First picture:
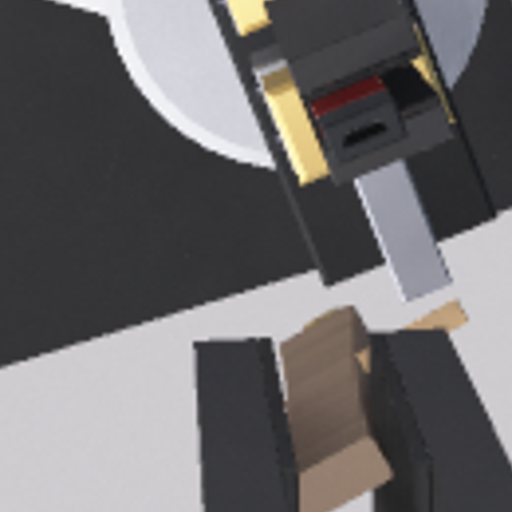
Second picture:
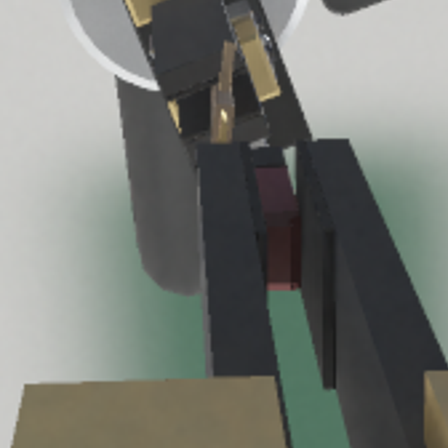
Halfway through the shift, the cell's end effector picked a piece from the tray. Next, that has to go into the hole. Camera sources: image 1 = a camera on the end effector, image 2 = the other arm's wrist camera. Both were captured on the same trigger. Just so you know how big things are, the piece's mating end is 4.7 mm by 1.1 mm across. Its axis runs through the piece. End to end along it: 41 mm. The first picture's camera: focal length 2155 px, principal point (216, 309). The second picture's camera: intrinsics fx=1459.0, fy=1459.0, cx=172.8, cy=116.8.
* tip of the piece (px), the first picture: (322, 321)
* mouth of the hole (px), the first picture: (364, 132)
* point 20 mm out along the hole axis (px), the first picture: (383, 167)
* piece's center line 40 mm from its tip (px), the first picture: (334, 476)
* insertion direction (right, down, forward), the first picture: [-0.02, -0.24, 0.97]
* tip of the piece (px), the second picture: (223, 134)
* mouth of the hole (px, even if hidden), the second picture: (262, 181)
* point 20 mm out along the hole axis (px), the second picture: (252, 133)
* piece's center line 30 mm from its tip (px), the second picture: (221, 94)
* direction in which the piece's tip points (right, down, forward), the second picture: [-0.02, 0.22, -0.98]
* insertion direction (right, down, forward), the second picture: [0.00, 0.26, -0.97]
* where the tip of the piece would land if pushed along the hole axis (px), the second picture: (241, 263)
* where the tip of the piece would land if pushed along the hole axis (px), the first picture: (286, 191)
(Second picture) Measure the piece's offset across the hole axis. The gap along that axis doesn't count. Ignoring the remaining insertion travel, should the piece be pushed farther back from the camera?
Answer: No.
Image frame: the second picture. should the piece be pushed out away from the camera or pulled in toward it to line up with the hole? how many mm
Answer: pulled in toward the camera, 9.4 mm
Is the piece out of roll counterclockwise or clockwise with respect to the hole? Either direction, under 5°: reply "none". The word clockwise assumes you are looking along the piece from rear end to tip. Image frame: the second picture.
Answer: counterclockwise
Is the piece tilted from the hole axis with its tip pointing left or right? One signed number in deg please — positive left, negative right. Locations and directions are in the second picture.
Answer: +1
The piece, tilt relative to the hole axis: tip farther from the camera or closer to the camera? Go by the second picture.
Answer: closer
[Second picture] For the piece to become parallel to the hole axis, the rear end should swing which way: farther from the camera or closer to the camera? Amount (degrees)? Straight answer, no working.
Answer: closer, 3°
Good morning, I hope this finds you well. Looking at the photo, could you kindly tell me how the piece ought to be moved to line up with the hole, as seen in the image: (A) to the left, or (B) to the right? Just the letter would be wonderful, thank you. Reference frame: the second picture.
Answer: B
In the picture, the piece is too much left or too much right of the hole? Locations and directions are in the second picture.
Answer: Too much left
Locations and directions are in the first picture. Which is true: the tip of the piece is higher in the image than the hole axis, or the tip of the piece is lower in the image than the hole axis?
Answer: lower
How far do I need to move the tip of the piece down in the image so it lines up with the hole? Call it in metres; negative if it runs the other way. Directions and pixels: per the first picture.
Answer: -0.0062
